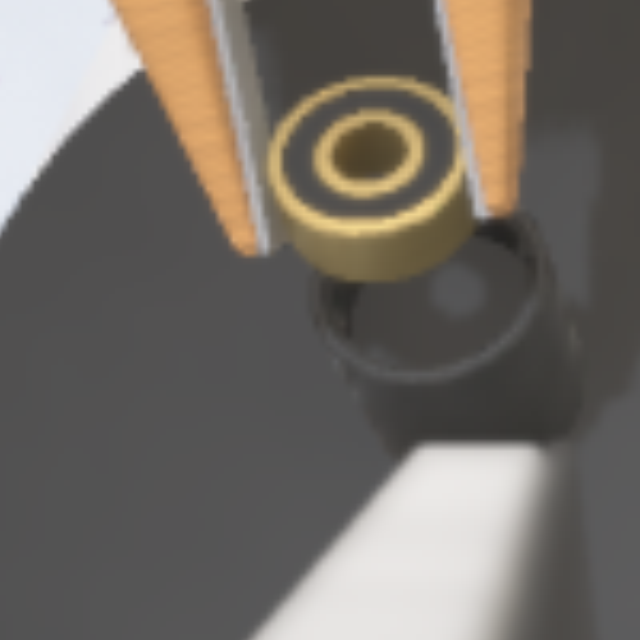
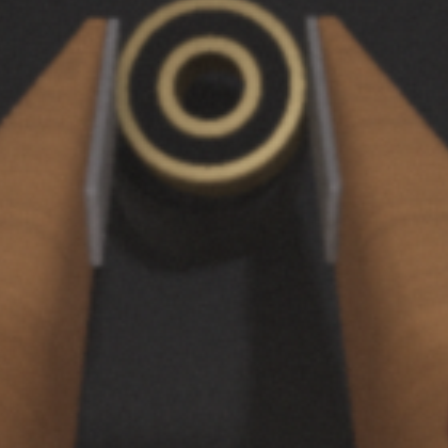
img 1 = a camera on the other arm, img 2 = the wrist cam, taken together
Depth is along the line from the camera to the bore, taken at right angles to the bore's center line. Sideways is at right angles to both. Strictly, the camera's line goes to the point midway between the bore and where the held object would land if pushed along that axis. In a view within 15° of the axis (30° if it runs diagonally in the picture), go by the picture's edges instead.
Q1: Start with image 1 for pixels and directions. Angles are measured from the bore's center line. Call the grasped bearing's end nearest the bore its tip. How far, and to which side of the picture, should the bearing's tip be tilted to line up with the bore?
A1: 5° to the right
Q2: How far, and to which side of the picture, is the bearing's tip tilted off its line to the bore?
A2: 5° to the left
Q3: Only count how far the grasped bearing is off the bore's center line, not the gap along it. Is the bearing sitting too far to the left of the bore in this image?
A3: Yes
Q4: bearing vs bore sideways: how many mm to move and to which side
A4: 1.0 mm, right
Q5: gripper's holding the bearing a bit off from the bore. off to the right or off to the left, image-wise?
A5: to the left
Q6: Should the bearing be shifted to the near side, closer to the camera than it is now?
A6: Yes
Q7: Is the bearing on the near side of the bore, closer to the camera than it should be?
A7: No
